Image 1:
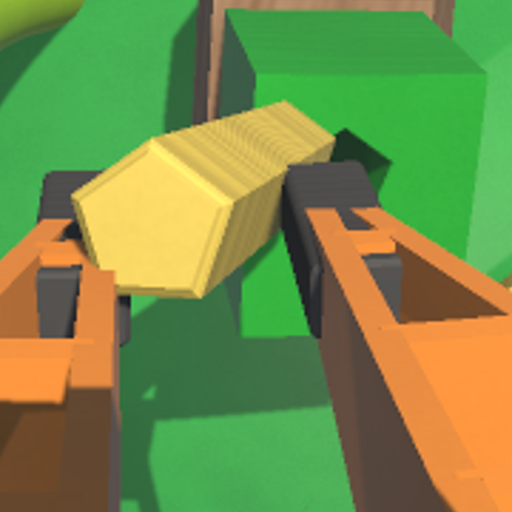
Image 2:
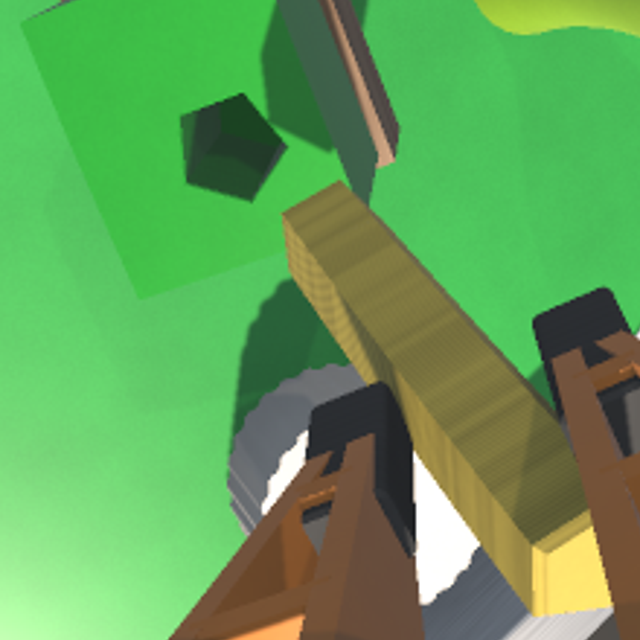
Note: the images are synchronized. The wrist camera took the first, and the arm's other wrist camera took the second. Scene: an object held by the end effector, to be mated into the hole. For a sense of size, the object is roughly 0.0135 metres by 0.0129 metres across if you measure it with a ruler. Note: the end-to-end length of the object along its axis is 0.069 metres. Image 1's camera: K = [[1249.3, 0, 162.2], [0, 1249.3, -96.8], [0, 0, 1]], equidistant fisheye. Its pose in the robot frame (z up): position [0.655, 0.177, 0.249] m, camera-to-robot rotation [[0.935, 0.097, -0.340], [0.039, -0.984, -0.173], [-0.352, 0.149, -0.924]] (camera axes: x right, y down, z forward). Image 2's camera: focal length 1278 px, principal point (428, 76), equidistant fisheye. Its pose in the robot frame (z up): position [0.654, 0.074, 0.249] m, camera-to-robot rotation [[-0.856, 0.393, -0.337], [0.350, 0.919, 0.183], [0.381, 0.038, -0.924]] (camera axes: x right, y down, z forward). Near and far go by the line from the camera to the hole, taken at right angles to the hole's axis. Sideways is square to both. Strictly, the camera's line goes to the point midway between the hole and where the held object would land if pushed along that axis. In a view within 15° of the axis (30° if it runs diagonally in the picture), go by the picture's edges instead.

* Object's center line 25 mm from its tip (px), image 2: (400, 322)
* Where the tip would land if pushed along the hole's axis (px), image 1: (267, 111)
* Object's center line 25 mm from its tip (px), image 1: (251, 172)
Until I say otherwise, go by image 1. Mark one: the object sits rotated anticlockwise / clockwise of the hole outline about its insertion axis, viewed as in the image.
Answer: anticlockwise
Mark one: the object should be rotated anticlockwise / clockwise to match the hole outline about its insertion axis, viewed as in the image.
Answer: clockwise
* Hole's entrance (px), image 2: (229, 148)
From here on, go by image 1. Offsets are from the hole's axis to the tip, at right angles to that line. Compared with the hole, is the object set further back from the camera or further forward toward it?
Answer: Further forward
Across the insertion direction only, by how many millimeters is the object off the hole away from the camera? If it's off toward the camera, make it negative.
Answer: -15.3 mm
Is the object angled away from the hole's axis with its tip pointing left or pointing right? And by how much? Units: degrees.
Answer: 10° right
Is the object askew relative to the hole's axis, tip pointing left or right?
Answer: Right
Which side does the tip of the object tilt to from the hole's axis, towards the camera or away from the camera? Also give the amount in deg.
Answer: 23° away
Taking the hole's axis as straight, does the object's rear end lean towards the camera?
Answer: Yes
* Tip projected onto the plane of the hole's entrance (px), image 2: (337, 190)
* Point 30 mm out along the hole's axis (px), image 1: (389, 268)
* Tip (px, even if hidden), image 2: (326, 228)
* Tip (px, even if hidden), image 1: (286, 153)
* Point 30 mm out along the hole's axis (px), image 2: (186, 214)
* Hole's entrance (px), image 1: (340, 179)
